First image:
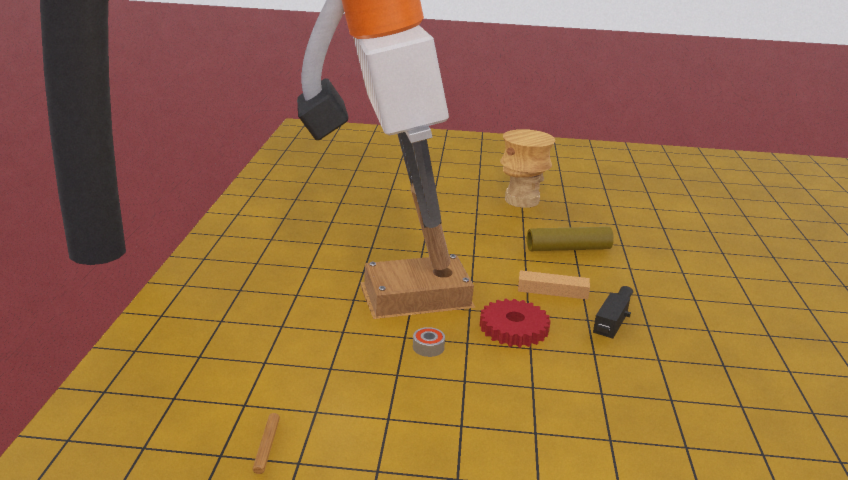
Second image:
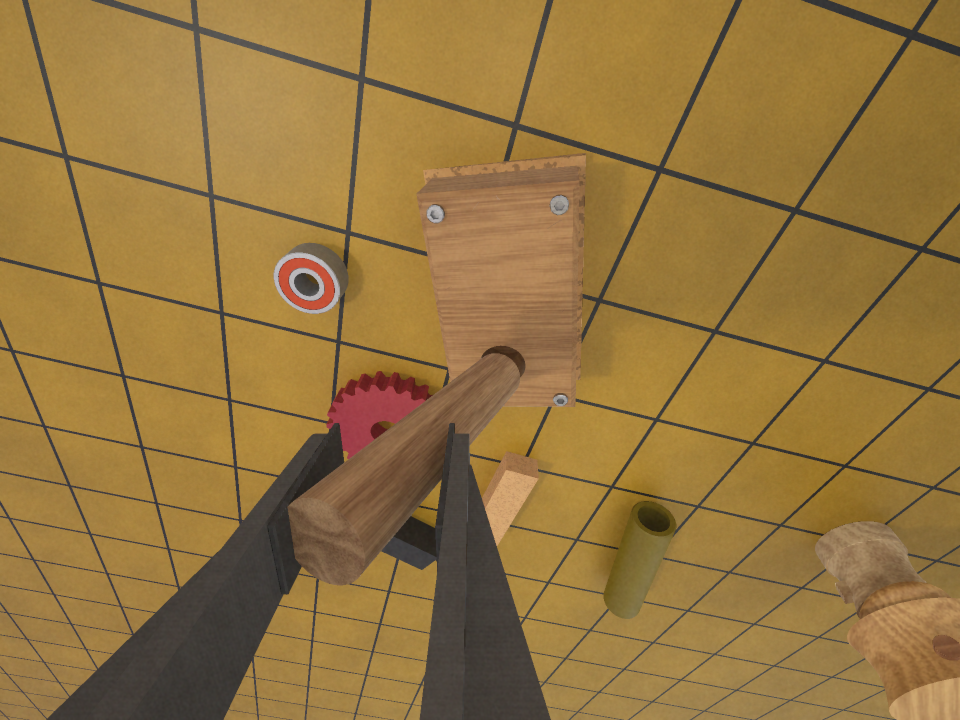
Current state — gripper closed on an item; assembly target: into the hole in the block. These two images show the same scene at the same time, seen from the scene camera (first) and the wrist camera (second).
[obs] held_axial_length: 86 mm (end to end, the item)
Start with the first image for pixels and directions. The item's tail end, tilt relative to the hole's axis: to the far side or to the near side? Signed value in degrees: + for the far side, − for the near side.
-17
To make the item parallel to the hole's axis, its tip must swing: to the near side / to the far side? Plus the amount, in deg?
Near side, 17°
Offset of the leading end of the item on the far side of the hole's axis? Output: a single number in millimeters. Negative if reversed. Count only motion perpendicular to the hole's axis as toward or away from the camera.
-1
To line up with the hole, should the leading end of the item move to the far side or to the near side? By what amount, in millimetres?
Far side, 1 mm
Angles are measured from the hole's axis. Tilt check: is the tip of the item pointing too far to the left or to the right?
right
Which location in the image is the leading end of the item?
(440, 262)
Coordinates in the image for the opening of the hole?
(442, 272)
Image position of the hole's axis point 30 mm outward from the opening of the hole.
(445, 241)
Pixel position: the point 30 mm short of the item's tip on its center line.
(434, 237)
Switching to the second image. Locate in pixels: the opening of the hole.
(502, 365)
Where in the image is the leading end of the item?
(497, 376)
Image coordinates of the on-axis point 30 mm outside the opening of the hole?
(492, 422)
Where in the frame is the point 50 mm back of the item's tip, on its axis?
(428, 441)
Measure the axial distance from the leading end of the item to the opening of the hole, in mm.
10 mm
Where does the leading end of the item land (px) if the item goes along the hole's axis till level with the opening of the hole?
(500, 359)
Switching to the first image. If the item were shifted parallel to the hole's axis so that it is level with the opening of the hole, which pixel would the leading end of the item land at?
(439, 272)
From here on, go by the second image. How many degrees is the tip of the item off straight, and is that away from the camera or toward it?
15°, away from the camera
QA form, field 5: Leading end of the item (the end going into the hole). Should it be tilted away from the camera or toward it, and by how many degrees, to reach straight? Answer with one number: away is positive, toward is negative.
-15°
